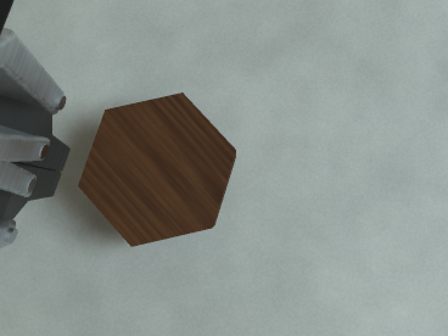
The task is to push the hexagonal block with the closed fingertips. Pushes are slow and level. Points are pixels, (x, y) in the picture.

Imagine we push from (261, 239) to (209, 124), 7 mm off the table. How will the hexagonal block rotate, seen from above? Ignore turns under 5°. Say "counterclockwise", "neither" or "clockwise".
counterclockwise
